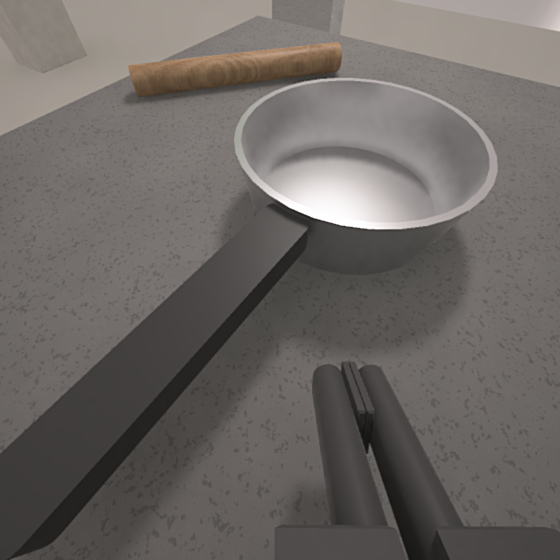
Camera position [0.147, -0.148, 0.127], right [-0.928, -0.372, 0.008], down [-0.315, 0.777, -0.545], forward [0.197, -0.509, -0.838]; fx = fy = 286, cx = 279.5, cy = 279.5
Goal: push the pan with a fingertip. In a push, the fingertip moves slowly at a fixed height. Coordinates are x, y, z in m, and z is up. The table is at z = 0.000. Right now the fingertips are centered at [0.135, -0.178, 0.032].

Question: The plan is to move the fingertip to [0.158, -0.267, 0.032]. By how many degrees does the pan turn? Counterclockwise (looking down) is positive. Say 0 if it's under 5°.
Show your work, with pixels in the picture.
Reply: The push goes from [346, 379] to [346, 190].
In the picture, it goes mostly up.
The center of mass is at [341, 189]. Projected to the push's height, it's at [346, 165].
The push's line passes through the center of mass.
Pushing up, through the center of mass, slides it with almost no turn.
Answer: 0

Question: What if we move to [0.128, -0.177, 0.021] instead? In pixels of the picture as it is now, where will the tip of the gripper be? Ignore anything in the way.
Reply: [359, 398]

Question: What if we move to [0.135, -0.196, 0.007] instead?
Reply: [344, 354]
